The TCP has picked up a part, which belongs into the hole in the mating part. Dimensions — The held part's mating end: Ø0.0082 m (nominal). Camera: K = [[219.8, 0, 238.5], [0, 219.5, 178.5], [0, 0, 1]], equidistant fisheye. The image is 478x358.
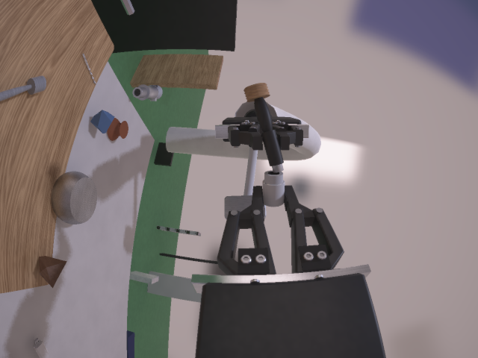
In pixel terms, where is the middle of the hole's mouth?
(273, 173)

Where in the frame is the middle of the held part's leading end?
(278, 171)

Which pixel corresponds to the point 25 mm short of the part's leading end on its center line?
(270, 138)

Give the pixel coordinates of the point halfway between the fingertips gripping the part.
(271, 143)

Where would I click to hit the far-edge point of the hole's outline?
(274, 171)

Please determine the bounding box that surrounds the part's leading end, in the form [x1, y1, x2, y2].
[273, 169, 283, 172]

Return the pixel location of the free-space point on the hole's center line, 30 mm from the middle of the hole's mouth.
(274, 133)

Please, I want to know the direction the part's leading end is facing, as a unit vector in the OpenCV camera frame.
[0.27, 0.95, 0.17]

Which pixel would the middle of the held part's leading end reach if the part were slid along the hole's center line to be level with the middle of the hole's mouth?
(278, 172)

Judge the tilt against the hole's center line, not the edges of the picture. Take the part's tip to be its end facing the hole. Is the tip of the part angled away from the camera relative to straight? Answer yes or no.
no

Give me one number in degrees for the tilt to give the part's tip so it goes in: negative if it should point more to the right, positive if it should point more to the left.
+16°

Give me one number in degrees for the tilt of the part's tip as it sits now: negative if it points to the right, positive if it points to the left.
-16°

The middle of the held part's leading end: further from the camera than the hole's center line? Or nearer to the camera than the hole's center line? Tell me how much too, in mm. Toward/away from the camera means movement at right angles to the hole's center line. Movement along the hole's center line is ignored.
Hard to tell from this view: probably between 2.0 mm nearer and 9.0 mm further. A closer look or another angle would help.
